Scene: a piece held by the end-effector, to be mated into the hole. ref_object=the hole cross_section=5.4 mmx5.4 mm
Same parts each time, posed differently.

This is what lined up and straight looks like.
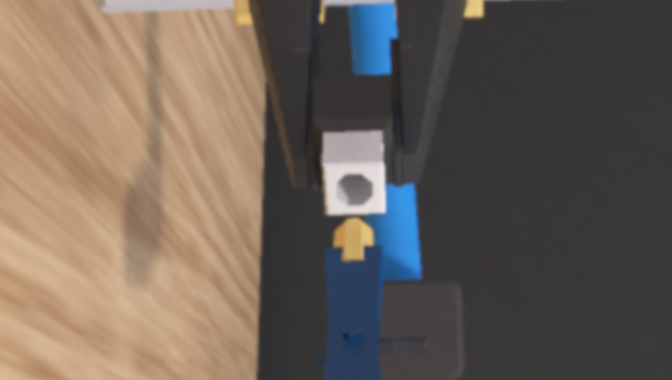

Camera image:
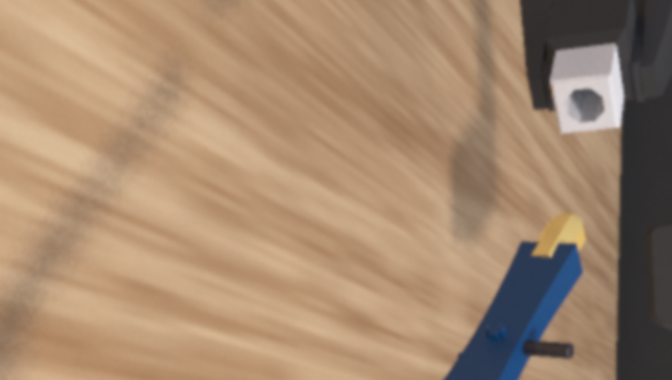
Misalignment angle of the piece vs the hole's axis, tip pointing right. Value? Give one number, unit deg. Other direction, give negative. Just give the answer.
13

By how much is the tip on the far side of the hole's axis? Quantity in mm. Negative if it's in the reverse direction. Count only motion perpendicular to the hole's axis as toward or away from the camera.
5

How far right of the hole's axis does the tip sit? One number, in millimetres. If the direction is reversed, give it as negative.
1
